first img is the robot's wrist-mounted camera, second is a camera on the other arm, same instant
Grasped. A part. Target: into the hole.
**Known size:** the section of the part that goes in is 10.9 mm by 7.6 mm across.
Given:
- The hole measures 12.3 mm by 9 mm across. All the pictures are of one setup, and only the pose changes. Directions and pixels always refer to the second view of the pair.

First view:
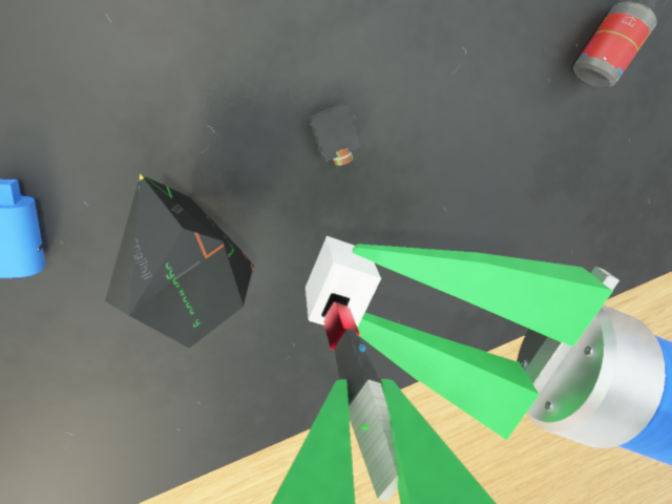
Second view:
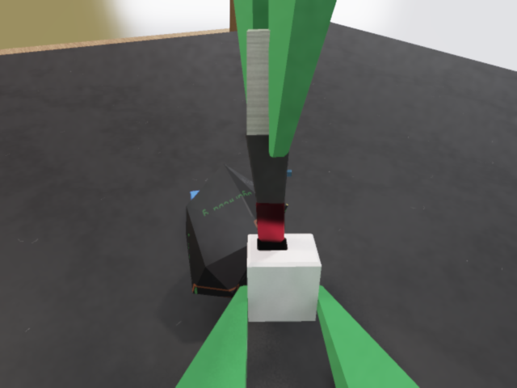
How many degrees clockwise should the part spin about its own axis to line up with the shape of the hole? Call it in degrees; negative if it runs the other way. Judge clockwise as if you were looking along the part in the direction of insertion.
-6.4

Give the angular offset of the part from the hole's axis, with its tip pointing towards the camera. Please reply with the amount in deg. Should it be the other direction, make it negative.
-6.4

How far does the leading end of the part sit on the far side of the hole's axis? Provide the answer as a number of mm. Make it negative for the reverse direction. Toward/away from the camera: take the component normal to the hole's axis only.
0.3

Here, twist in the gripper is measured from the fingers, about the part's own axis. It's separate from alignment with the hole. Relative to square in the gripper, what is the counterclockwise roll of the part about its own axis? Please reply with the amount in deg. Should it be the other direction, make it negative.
-29.2

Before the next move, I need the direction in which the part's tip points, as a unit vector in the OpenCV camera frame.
[0.05, 0.83, 0.55]

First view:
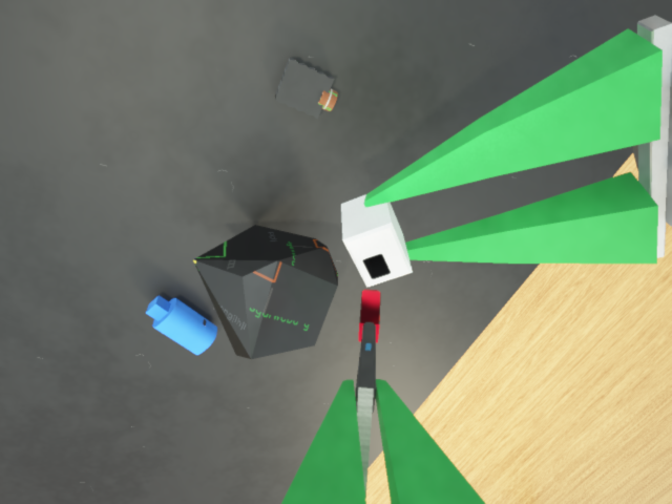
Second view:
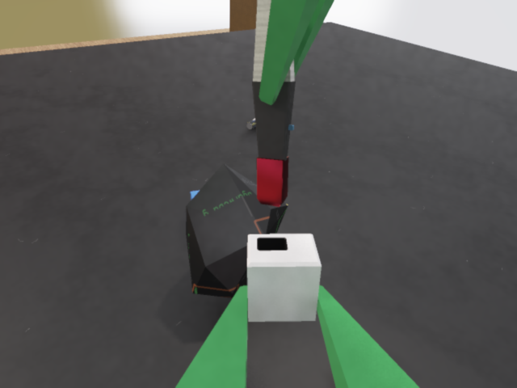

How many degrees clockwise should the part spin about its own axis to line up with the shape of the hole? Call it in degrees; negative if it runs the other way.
-23.6

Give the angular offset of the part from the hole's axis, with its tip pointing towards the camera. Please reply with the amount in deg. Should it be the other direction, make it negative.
7.4

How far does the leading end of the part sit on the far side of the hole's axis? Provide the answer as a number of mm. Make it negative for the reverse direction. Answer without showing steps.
4.3

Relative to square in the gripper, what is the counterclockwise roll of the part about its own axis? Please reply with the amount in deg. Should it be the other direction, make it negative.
0.2

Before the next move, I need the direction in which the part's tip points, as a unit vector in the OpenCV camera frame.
[0.00, 0.94, 0.34]

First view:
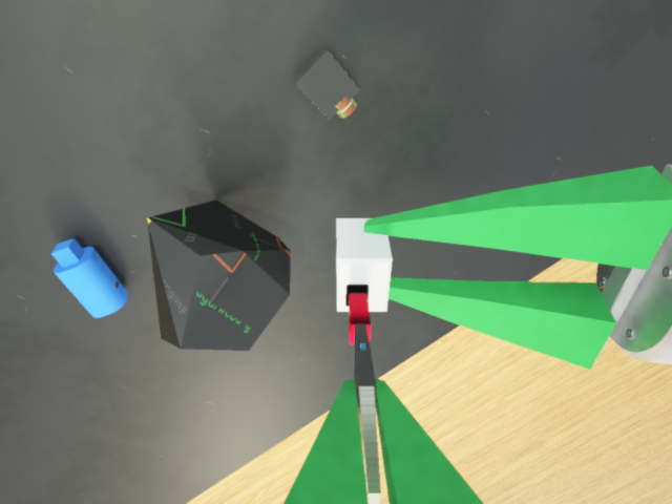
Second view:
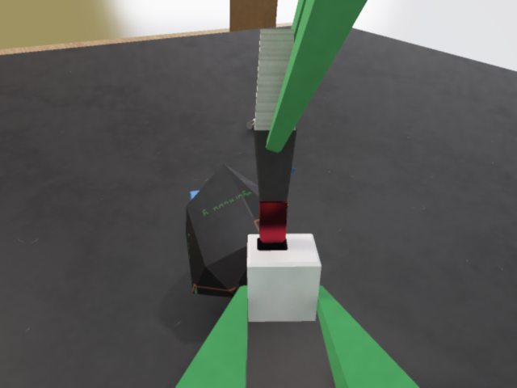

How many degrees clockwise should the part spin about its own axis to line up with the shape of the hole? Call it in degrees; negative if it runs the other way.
0.0

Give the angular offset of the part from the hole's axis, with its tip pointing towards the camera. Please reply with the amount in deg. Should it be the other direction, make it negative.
0.0

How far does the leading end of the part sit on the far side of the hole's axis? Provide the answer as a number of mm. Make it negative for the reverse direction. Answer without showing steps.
0.0

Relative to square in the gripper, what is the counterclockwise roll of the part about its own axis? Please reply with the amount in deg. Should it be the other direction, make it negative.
0.0

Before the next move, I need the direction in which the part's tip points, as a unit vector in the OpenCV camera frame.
[0.00, 0.89, 0.46]
